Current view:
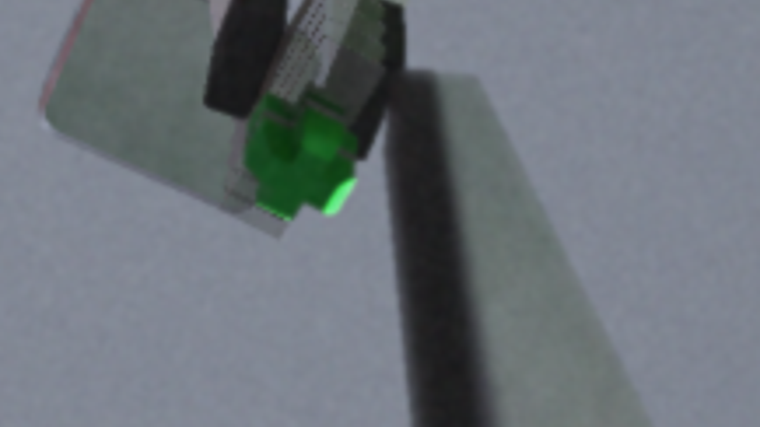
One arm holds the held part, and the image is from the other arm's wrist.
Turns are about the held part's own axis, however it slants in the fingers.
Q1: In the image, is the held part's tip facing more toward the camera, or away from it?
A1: Toward
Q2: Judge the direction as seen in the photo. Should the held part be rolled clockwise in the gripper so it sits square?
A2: No
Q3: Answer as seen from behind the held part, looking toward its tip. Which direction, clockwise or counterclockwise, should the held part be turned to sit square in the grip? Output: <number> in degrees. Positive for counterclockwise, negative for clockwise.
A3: -9
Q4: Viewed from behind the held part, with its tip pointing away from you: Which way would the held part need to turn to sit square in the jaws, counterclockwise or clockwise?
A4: Clockwise
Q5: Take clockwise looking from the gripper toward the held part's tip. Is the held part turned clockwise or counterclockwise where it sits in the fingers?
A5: Counterclockwise
